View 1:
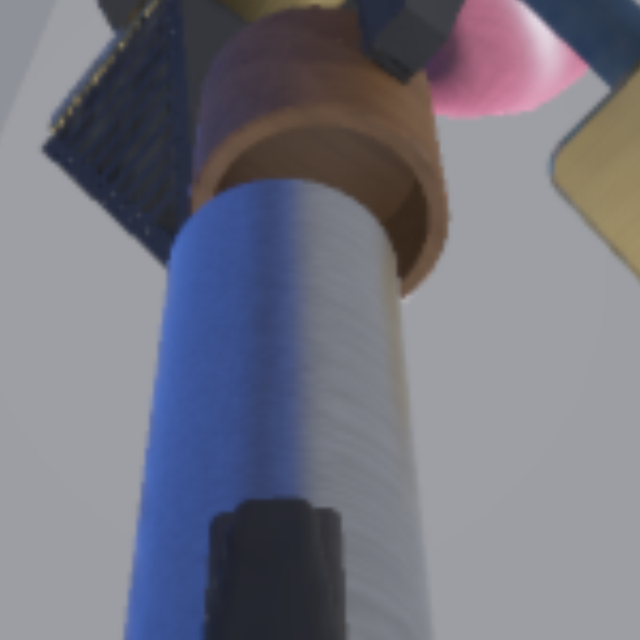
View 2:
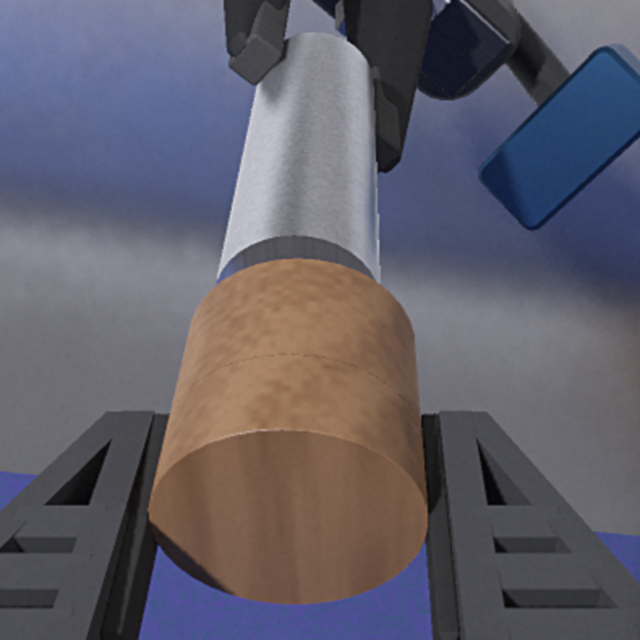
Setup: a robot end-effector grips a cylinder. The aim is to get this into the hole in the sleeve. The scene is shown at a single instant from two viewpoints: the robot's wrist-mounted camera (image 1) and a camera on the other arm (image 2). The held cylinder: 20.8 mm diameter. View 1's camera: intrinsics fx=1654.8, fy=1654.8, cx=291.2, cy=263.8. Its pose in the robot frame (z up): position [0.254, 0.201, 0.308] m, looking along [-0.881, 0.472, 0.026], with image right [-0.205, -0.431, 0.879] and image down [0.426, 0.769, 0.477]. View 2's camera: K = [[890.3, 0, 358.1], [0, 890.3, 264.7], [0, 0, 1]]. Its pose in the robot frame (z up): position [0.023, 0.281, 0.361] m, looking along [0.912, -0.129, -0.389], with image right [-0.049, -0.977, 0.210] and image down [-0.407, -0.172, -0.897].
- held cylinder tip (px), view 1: (282, 279)
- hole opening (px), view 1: (318, 223)
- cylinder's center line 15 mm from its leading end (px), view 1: (281, 375)
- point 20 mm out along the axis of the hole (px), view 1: (322, 339)
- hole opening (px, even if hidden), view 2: (302, 347)
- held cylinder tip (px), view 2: (297, 303)
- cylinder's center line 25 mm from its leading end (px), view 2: (306, 195)
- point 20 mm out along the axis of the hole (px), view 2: (310, 243)
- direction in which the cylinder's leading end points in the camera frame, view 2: [0.00, 0.60, -0.80]
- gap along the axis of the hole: 11.8 mm
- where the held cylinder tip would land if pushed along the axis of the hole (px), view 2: (291, 368)
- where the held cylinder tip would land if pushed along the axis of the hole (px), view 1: (283, 214)
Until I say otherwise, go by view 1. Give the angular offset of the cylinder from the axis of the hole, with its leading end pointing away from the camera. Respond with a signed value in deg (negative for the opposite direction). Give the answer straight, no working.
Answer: 0
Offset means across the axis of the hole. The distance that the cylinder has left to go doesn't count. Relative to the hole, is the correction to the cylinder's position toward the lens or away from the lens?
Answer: Away from the lens
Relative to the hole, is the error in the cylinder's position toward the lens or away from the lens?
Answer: Toward the lens
